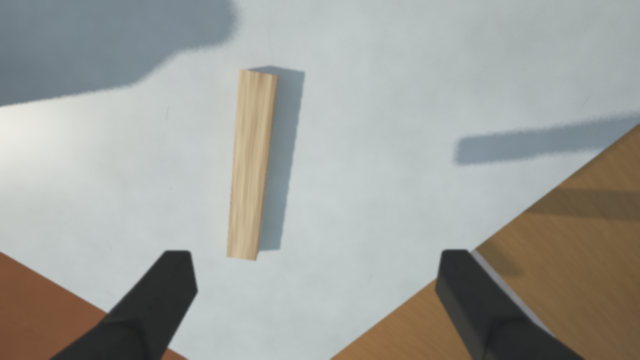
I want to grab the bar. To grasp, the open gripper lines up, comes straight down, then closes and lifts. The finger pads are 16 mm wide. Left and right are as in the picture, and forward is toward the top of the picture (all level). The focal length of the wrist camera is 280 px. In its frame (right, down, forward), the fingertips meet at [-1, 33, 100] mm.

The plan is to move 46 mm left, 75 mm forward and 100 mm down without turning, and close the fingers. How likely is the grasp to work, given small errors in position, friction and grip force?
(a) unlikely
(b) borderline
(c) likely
b

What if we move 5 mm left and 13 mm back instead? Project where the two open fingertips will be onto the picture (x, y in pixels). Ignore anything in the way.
[188, 300] and [420, 298]
